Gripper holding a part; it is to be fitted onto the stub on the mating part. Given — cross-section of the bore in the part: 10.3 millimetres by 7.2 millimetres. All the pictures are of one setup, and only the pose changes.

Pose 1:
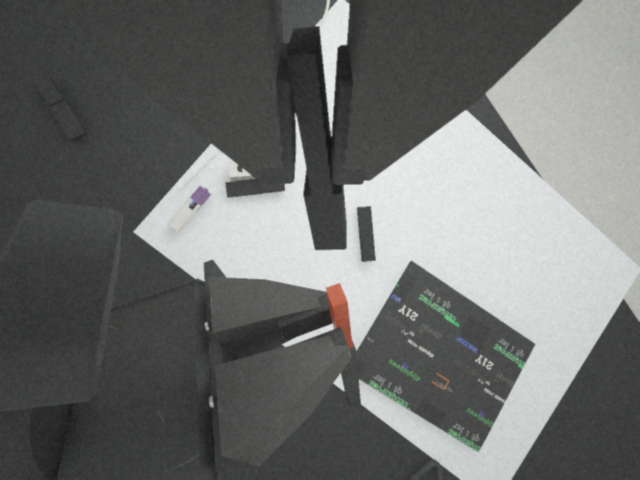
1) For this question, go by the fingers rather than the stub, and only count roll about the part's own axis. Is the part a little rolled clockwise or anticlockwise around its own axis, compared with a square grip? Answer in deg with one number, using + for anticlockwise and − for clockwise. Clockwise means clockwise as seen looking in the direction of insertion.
-3
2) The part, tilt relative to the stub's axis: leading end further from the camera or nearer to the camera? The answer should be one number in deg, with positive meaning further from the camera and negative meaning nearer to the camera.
1
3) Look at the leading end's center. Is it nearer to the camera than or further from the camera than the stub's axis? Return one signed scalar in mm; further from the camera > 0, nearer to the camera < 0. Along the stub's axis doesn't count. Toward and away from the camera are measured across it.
5.2
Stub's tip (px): (336, 294)

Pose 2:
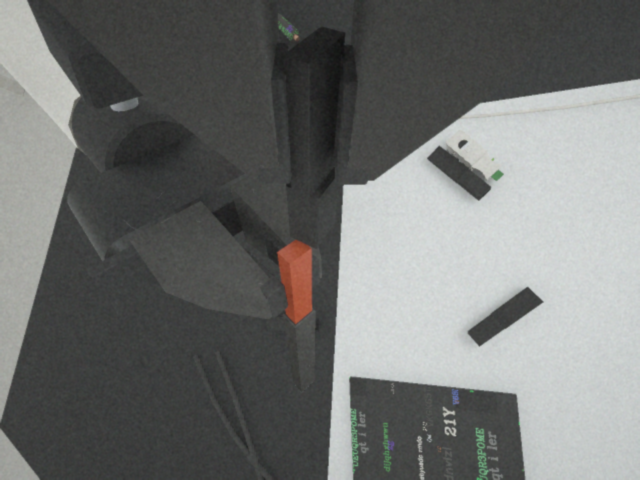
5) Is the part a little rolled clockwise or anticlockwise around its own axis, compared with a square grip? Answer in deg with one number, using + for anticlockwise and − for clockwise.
-29
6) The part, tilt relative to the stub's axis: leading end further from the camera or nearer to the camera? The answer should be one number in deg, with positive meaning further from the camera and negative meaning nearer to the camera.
4
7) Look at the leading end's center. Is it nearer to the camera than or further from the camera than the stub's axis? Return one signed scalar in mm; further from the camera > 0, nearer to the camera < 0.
7.7
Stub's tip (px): (294, 250)

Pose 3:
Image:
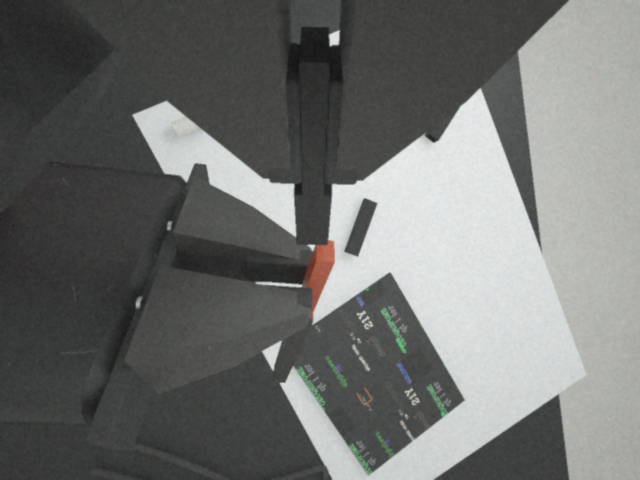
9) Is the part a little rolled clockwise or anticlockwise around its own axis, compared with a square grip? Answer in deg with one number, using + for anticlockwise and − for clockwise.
0
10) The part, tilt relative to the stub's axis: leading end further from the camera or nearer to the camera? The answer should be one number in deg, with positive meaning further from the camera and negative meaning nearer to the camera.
6
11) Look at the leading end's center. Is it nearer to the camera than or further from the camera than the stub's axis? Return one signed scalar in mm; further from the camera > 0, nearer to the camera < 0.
4.1
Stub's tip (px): (325, 250)

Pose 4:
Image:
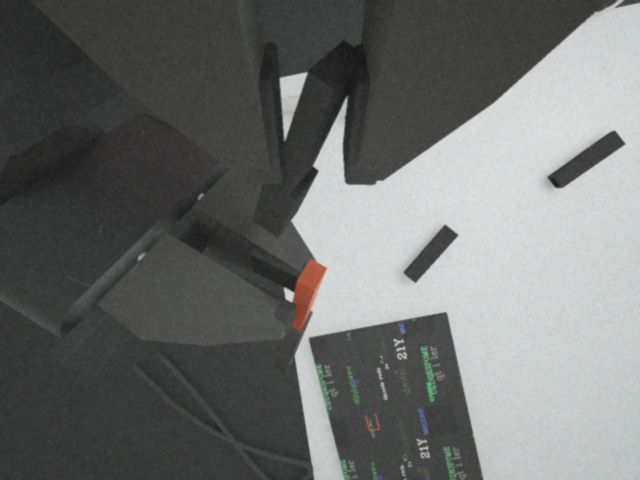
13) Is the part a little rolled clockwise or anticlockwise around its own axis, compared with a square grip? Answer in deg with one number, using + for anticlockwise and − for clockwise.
-30
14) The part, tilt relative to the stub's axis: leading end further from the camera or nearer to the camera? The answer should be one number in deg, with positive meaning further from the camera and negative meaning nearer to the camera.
4
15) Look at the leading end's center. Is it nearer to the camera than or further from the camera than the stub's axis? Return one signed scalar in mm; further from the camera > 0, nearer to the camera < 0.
19.4
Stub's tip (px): (312, 274)

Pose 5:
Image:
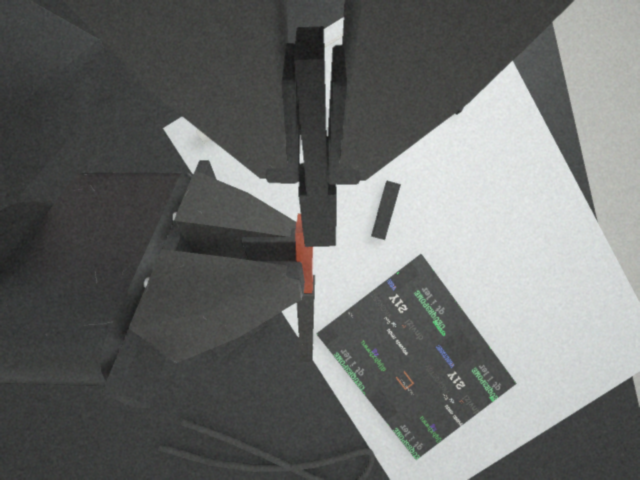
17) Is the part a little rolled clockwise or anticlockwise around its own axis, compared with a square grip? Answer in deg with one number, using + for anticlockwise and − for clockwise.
0
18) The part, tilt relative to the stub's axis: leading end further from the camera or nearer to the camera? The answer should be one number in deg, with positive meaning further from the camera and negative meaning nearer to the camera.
1
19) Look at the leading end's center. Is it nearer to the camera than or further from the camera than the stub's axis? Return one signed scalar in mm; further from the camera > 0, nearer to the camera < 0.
-6.6
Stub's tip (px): (305, 223)
